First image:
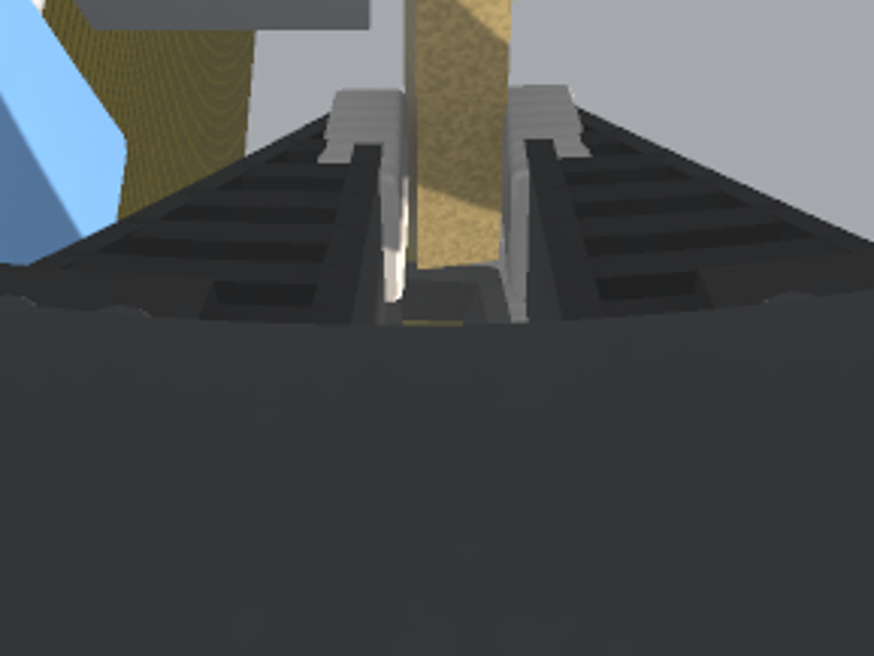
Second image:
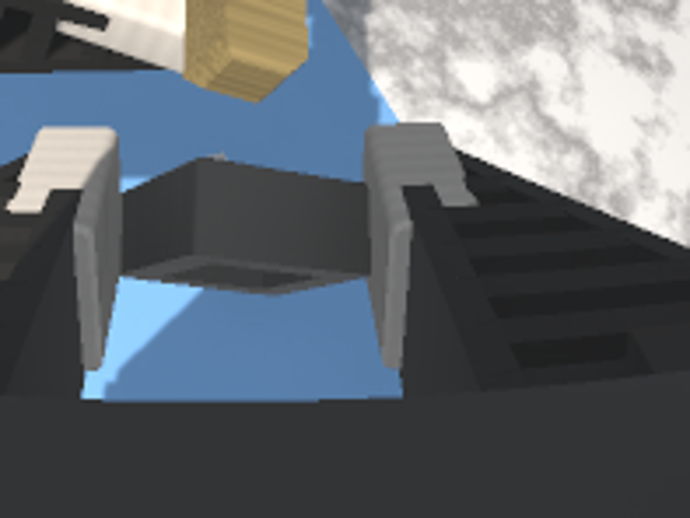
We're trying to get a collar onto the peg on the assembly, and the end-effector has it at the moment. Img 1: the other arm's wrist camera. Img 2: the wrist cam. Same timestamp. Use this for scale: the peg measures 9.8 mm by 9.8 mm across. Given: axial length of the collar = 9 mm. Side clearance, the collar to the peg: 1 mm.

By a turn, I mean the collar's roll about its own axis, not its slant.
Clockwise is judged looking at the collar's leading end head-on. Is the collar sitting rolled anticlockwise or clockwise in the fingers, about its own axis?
Anticlockwise
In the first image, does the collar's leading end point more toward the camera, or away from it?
Toward
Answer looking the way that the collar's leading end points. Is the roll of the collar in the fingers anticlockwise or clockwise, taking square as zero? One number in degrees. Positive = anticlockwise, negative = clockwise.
-28
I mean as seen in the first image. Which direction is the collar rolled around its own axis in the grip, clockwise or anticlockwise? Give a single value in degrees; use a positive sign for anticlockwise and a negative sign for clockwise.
28
